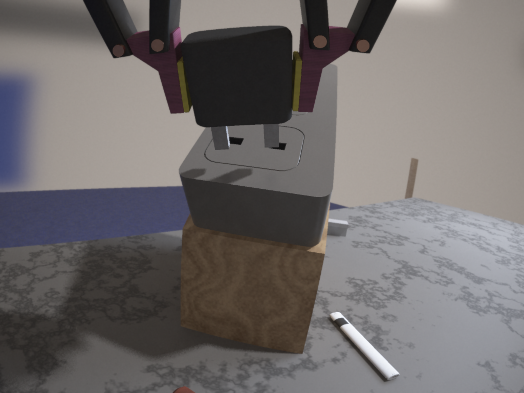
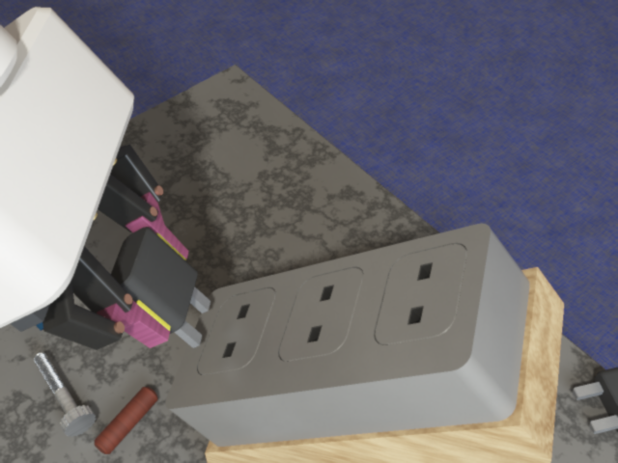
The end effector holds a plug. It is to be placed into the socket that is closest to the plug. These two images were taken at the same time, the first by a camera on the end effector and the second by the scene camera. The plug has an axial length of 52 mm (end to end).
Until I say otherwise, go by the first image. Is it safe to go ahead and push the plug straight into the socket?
No. Twist the plug 13 degrees clockwise, as seen from its back end. Move the plug 4 mm right and 14 mm away from the camera. Then slide it straight in.
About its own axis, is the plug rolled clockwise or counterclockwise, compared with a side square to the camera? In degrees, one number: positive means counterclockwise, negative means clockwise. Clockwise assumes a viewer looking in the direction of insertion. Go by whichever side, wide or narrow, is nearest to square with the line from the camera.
-5
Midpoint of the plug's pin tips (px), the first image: (247, 146)
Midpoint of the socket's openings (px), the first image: (255, 143)
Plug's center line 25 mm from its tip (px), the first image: (242, 97)
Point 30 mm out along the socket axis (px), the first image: (254, 88)
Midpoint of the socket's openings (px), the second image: (236, 330)
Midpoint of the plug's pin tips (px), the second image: (202, 324)
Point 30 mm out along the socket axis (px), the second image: (195, 293)
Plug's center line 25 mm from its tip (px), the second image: (167, 293)
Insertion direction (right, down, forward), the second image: [0.58, 0.62, 0.53]
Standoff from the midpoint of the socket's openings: 9 mm
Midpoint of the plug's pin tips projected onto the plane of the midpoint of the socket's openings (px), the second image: (214, 334)
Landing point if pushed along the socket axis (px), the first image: (247, 161)
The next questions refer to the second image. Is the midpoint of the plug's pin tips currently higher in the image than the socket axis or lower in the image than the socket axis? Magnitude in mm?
8 mm lower
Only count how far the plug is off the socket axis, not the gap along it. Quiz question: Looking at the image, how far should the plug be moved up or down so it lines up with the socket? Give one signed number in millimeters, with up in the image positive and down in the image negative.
+8 mm
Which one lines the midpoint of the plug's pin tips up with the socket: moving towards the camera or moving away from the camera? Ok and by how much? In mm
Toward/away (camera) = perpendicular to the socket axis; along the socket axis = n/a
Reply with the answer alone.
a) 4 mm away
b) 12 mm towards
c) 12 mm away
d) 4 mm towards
b
